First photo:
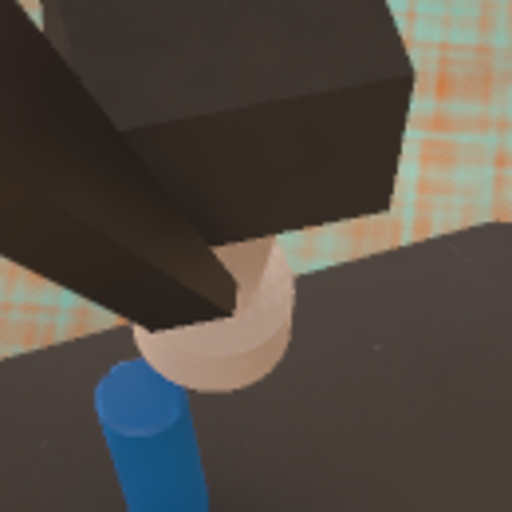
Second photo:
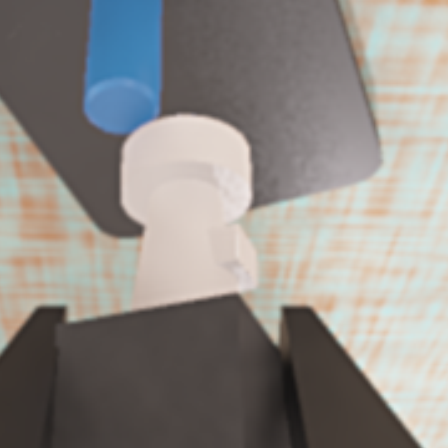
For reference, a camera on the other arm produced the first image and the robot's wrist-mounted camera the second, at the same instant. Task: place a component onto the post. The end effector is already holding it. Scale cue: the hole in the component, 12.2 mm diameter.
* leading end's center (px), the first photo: (211, 324)
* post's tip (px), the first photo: (139, 393)
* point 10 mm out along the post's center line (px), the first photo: (128, 348)
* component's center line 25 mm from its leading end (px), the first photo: (216, 197)
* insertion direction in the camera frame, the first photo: [0.02, 0.37, 0.93]
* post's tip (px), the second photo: (121, 110)
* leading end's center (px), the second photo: (185, 154)
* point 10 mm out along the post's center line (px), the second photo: (119, 160)
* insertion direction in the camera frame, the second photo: [0.00, -0.83, 0.56]
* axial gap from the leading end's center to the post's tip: 1.3 mm
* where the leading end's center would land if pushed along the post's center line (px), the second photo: (185, 148)
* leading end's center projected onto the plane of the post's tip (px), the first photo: (212, 329)

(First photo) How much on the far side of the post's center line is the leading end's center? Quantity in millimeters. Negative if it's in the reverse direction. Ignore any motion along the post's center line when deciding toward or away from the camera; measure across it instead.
6.9

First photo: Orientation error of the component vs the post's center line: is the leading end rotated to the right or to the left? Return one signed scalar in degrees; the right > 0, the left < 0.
-6.5

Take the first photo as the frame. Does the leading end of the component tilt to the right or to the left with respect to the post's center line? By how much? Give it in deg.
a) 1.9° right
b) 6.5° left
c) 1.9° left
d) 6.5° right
b

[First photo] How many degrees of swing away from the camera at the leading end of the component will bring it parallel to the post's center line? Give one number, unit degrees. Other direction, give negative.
-1.8

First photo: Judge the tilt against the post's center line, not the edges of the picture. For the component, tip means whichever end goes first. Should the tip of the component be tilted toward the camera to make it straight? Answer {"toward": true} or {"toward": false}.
{"toward": true}

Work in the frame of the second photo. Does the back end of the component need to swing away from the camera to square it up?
No

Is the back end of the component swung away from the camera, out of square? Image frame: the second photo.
Yes
